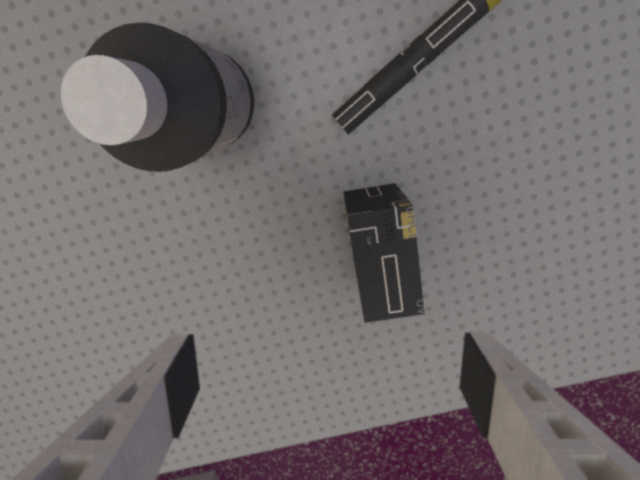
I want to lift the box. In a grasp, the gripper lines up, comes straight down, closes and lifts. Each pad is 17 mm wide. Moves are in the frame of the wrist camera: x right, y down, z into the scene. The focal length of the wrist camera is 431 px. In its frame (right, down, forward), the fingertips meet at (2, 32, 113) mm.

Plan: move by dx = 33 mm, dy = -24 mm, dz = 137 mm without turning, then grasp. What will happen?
It's held firmly, and lifts cleanly.

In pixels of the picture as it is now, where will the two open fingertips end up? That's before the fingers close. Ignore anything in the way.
(321, 253) and (440, 252)

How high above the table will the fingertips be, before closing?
38 mm

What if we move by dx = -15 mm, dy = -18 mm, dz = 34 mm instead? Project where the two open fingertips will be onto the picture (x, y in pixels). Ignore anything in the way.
(180, 280) and (383, 279)

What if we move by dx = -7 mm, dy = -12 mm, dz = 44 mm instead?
(211, 293) and (401, 292)

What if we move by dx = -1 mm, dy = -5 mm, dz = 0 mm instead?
(193, 341) and (457, 339)

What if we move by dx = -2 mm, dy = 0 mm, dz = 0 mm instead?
(188, 361) and (452, 360)
